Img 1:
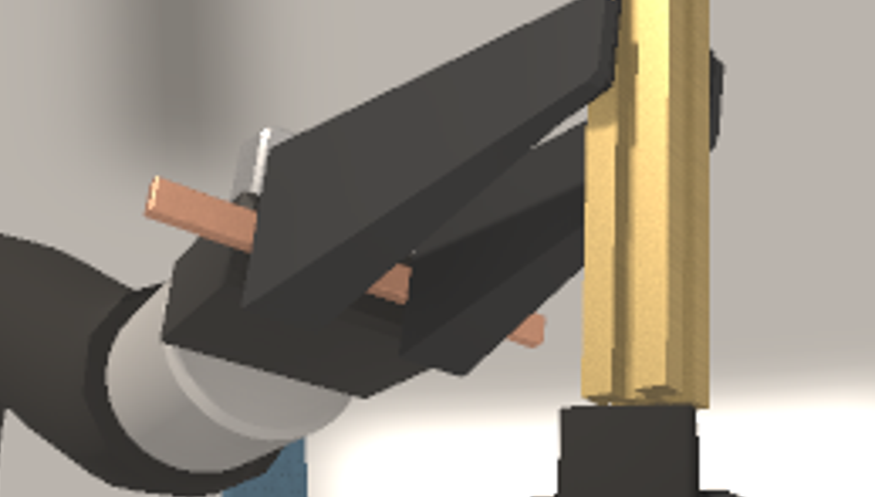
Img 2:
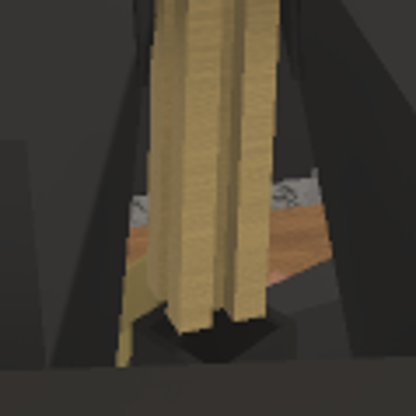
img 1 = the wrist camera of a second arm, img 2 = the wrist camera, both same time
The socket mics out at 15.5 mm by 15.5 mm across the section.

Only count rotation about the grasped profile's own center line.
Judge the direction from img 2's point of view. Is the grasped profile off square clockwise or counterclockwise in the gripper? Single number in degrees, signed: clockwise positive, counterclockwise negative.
-22

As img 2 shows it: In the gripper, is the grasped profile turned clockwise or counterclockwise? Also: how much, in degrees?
Counterclockwise, 22°

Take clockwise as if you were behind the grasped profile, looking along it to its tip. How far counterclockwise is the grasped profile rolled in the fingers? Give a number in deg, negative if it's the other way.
22

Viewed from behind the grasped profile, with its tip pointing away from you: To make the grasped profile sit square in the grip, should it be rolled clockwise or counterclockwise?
Clockwise
